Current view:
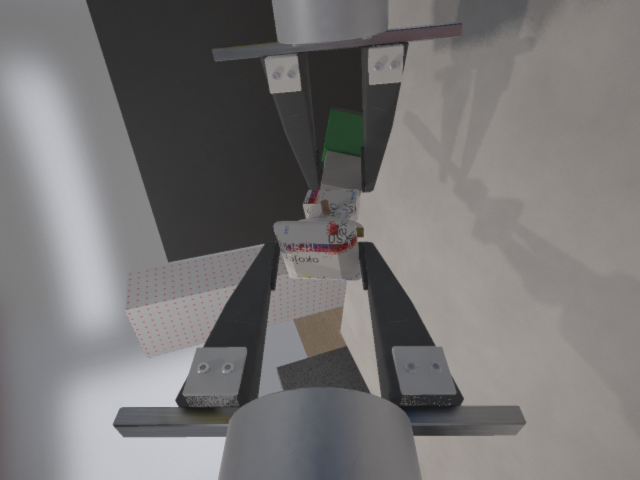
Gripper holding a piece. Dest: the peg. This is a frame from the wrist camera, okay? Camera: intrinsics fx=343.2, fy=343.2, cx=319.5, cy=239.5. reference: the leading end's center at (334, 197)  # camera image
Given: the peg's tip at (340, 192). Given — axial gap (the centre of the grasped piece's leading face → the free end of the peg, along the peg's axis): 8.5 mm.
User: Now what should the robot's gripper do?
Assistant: Tilt the piece's back end 6° right, pivoting on its leading end. Roll it 20° clockwise, as seen from its back end. Shift the piece 3 mm right and 2 mm farther from the camera. Then slide it straight on.
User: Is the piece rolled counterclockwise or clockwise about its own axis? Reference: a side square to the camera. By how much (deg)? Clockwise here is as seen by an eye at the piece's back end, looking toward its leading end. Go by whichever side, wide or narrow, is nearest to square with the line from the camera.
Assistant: Counterclockwise, 20°
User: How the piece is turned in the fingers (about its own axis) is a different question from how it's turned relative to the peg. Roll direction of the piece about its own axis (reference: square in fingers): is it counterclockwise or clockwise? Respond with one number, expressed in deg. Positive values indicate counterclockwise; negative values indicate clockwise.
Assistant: 9
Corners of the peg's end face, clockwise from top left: (321, 183), (361, 191), (358, 200), (319, 192)
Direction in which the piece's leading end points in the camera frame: [0.19, -0.68, 0.71]
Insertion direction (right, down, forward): [0.10, -0.71, 0.70]
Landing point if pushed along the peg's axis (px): (335, 189)
